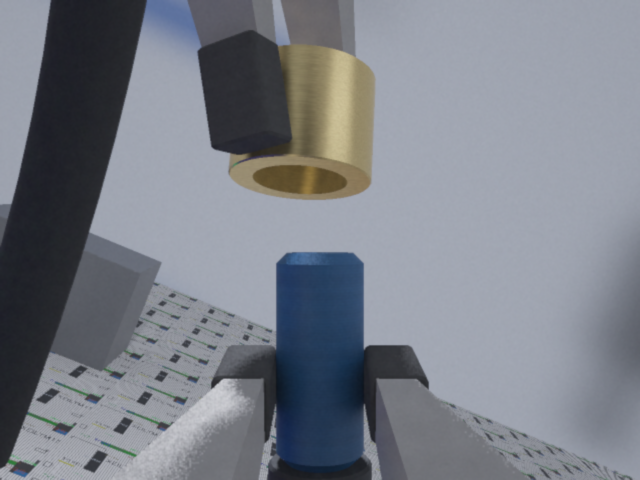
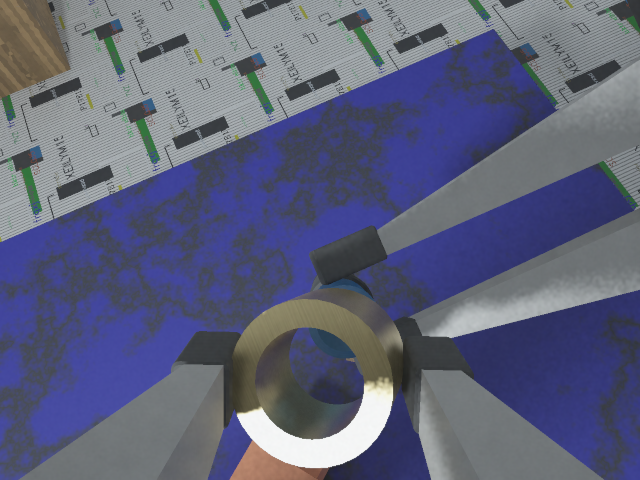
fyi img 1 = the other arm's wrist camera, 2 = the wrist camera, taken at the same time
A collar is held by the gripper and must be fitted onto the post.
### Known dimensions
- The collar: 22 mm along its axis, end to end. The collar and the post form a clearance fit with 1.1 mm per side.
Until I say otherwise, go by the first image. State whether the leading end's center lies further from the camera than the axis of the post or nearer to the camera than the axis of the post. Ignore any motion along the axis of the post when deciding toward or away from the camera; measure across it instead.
further
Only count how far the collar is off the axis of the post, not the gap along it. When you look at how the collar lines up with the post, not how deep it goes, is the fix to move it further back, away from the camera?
No
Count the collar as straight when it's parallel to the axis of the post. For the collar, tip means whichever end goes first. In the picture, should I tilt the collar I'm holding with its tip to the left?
No
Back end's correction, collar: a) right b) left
b
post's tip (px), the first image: (319, 252)
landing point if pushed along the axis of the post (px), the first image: (300, 252)
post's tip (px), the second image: (344, 322)
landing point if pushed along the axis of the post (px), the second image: (333, 347)
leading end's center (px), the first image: (300, 180)
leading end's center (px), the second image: (334, 357)
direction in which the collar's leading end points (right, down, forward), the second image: [0.22, -0.01, 0.97]
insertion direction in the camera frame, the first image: [0.00, 1.00, 0.00]
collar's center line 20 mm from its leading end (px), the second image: (311, 380)
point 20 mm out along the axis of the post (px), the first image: (319, 149)
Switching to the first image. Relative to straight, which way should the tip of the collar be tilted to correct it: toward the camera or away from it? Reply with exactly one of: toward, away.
away
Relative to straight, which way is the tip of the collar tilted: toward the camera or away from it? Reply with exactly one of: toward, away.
toward
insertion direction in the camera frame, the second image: [0.01, 0.02, 1.00]
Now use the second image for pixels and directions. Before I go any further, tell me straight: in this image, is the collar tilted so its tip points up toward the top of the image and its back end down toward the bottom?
Yes
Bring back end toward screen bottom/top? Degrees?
Toward screen top, 1.8°
